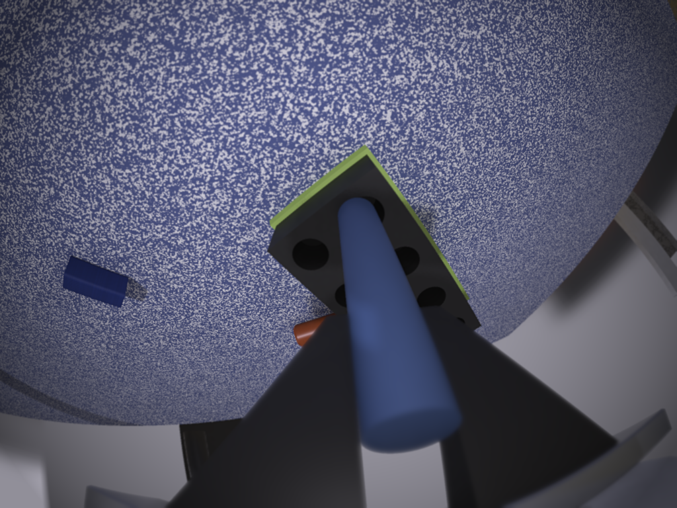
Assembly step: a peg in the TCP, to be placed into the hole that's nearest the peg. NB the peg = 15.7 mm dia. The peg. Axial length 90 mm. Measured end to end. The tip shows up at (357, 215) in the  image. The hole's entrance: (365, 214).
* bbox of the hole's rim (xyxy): [345, 196, 384, 232]
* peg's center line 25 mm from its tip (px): (364, 242)
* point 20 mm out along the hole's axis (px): (372, 236)
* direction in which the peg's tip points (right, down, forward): [-0.04, -0.48, 0.88]
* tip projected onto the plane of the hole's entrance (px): (356, 215)
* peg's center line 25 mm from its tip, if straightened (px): (364, 245)

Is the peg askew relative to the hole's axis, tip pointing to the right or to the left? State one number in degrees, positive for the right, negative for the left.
-1

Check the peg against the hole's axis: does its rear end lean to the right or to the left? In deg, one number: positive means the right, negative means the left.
+1

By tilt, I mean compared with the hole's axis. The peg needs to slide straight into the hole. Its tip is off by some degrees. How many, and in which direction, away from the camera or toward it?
2 degrees, away from the camera.

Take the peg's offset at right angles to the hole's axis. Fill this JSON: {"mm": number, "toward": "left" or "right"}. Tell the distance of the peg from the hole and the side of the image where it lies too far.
{"mm": 3.4, "toward": "left"}

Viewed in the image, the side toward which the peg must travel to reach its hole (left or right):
Right
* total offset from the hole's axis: 3.5 mm
